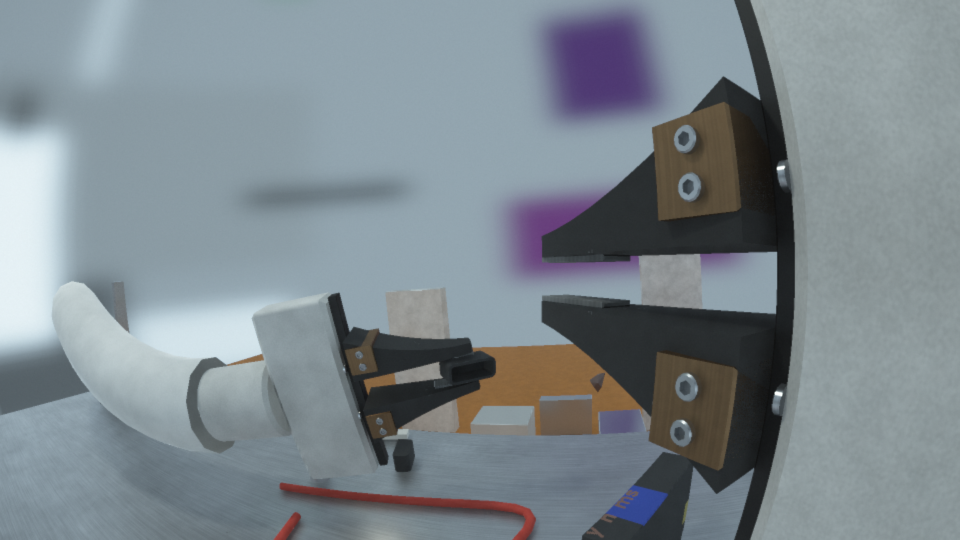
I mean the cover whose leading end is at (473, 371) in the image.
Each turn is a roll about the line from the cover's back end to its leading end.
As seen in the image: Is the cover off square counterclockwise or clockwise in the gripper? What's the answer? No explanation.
Clockwise
